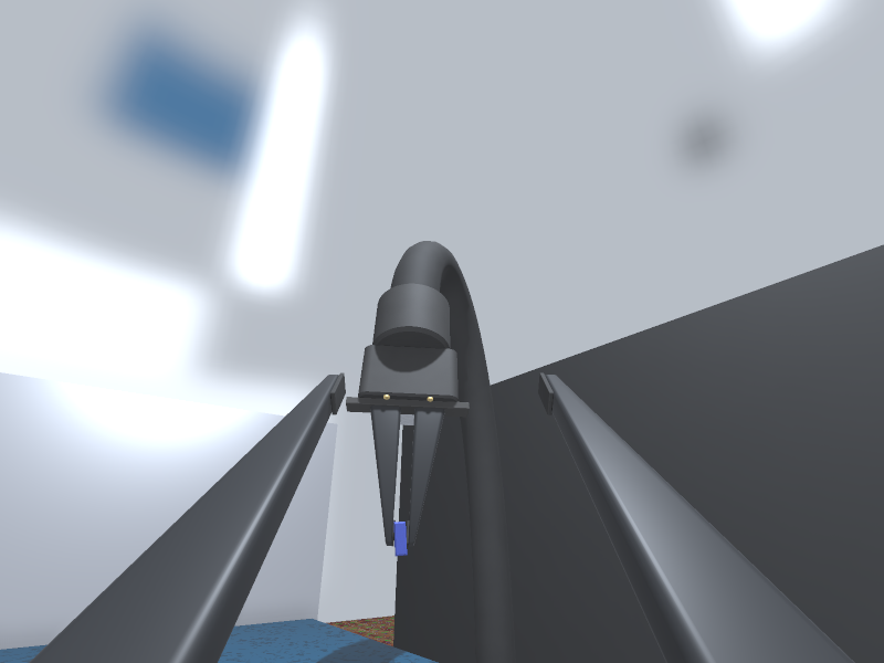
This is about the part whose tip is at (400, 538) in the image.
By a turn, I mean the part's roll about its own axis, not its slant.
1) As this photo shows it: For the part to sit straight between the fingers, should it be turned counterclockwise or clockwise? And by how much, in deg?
Clockwise, 6°
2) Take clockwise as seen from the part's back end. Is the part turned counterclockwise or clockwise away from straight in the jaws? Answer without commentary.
Clockwise
